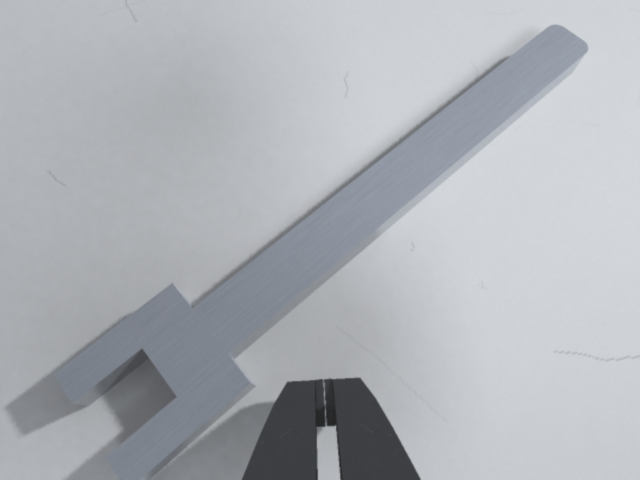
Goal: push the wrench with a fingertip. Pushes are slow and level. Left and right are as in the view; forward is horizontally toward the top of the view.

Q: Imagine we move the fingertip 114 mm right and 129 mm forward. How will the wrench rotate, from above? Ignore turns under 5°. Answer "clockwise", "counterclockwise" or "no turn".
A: no turn

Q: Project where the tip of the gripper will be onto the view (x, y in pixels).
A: (634, 19)

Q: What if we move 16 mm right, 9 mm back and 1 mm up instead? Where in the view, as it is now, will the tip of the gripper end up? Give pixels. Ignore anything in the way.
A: (387, 422)
